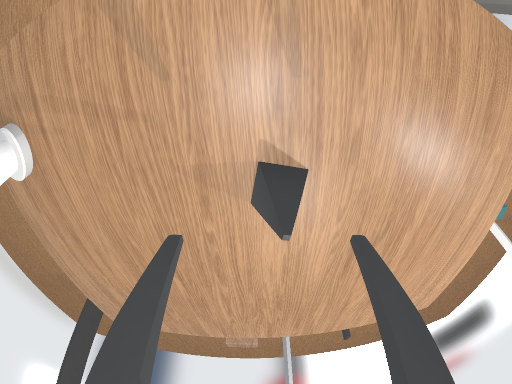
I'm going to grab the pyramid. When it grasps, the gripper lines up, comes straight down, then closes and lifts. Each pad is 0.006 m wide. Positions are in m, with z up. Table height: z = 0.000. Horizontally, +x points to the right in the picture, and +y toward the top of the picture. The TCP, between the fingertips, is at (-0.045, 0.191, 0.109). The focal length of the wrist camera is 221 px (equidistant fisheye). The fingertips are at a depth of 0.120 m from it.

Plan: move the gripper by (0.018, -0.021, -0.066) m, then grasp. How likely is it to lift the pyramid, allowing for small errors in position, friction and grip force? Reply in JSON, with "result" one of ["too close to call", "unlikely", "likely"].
{"result": "unlikely"}

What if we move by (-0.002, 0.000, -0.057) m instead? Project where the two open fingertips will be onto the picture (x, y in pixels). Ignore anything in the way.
(199, 184) and (324, 185)

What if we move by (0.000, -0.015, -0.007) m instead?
(190, 246) and (341, 246)
